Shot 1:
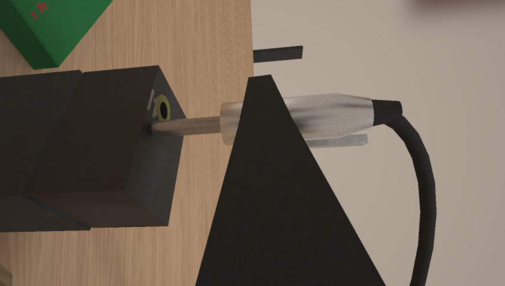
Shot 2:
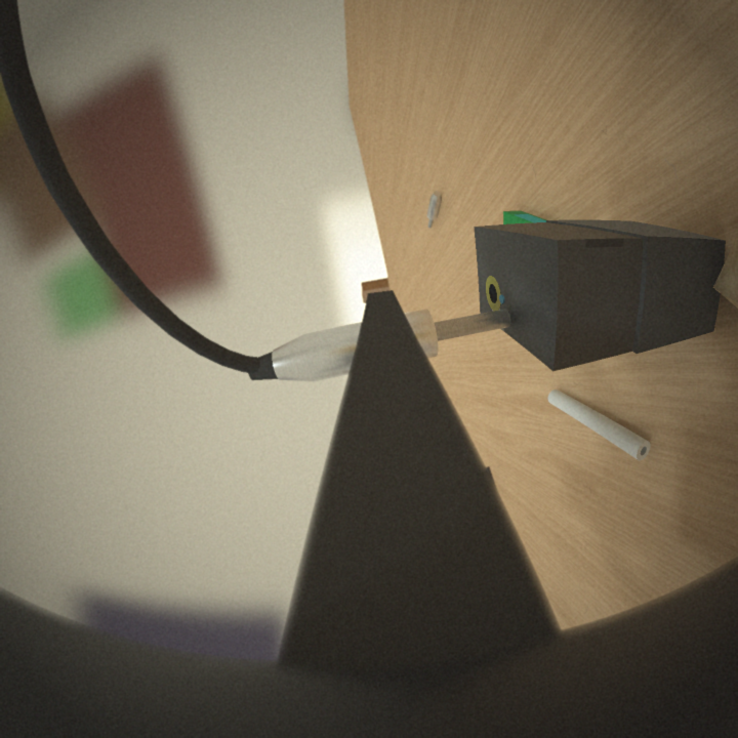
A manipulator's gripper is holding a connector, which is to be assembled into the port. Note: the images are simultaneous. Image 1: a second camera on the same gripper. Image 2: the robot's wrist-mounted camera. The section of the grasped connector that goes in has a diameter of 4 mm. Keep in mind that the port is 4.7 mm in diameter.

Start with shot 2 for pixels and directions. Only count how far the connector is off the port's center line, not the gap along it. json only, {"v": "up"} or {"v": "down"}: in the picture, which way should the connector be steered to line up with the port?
{"v": "up"}
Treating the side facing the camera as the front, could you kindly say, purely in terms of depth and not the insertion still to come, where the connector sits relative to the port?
In front of it
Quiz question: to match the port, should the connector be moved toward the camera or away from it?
Away from it
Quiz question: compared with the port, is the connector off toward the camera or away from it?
Toward it
